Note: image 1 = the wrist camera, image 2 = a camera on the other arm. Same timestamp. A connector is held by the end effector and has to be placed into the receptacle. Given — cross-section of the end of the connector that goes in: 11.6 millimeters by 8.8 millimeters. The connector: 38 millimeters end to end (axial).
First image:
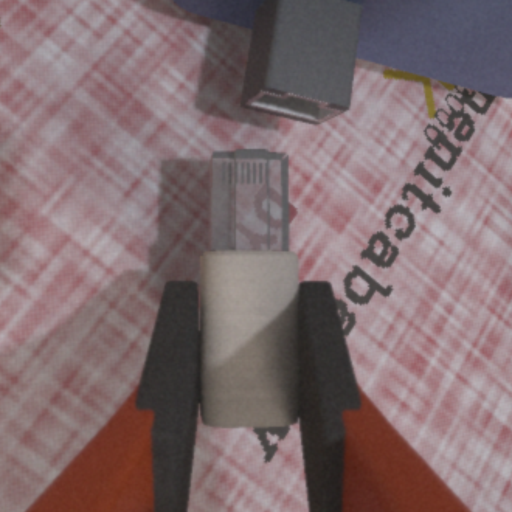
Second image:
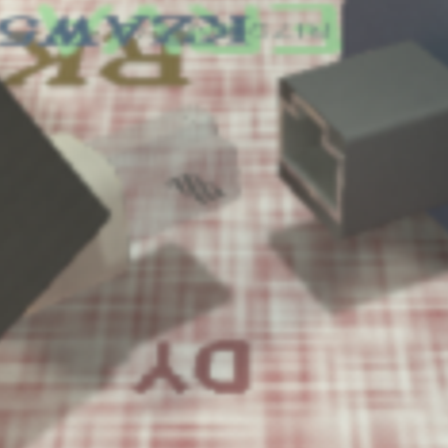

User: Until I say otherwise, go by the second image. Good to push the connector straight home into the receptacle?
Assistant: Not yet. Tilt the connector's rear end 4° toward the top of the picture and 8° away from the viewer, pivoting on its leading end. Roll it 11° clockwise, as seen from its rear end. Shift the connector 4 mm toward the bottom of the picture and 5 mm toward the viewer. Then push it straight in.
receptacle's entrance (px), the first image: (292, 107)
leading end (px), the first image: (248, 155)
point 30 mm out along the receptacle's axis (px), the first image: (265, 295)
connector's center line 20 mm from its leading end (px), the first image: (248, 286)
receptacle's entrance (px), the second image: (309, 158)
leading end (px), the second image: (209, 154)
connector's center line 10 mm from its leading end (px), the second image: (134, 184)
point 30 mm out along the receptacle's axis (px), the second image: (56, 237)
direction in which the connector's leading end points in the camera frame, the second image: [0.81, -0.29, 0.51]
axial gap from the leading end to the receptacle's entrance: 9 mm
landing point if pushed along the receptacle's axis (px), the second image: (282, 132)
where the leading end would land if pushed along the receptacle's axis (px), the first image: (257, 99)
